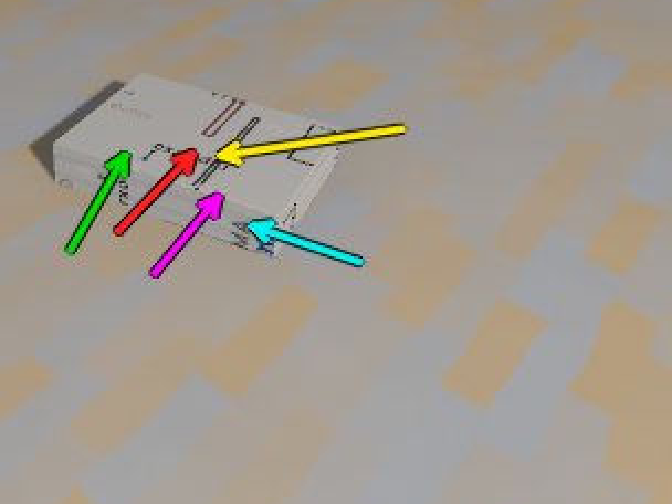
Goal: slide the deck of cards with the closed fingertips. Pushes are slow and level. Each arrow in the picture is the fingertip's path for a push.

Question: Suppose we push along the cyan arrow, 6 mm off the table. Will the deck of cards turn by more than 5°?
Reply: Yes
